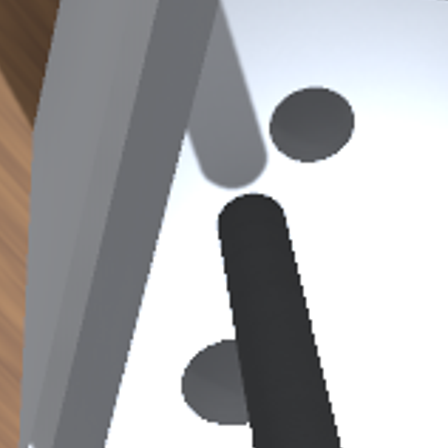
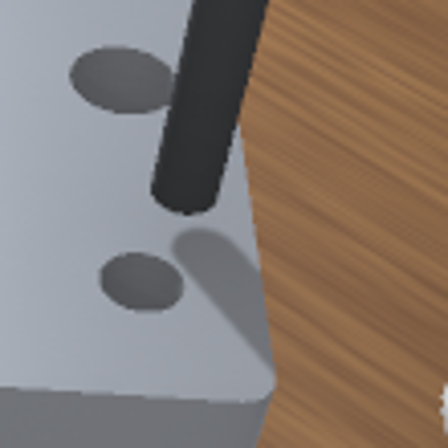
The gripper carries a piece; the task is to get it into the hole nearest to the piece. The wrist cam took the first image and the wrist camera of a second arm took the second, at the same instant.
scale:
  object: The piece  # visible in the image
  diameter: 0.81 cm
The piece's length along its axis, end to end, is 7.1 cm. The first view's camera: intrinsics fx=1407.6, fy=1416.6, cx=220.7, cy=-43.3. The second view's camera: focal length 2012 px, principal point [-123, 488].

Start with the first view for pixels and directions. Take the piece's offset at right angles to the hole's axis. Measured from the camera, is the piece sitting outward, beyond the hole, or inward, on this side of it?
Outward
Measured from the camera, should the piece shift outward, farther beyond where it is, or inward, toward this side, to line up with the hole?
Inward
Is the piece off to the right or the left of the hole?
It's off to the left.
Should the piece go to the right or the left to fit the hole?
It should go to the right.
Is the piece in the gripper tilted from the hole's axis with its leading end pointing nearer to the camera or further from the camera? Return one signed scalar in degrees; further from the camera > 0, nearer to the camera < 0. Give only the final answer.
1
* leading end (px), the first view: [251, 221]
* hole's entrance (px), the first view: [312, 125]
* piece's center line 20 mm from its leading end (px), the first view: [273, 330]
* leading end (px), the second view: [183, 194]
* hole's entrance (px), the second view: [141, 282]
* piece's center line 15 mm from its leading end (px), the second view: [207, 95]
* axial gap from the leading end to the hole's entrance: 0.41 cm
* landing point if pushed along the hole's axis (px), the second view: [177, 219]
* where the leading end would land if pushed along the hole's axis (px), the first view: [247, 201]
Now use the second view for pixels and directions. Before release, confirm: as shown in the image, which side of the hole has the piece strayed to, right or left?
Right
